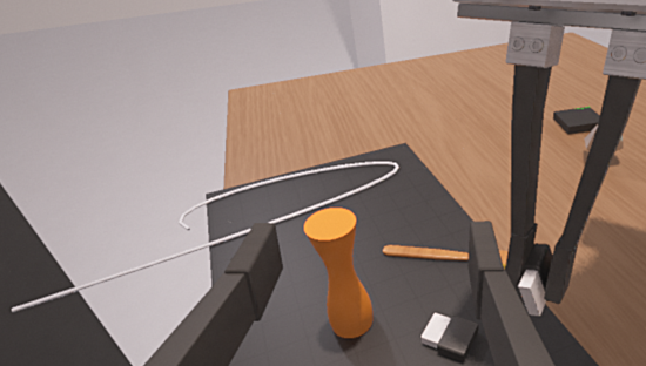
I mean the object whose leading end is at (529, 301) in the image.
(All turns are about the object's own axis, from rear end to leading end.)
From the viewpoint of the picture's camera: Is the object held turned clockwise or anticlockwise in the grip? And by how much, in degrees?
anticlockwise, 18°
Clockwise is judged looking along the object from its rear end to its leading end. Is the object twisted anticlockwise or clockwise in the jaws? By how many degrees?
clockwise, 18°
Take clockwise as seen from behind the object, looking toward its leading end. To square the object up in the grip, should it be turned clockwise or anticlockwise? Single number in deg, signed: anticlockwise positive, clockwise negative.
18
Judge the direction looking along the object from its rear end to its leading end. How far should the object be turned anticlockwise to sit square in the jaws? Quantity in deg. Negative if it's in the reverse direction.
18
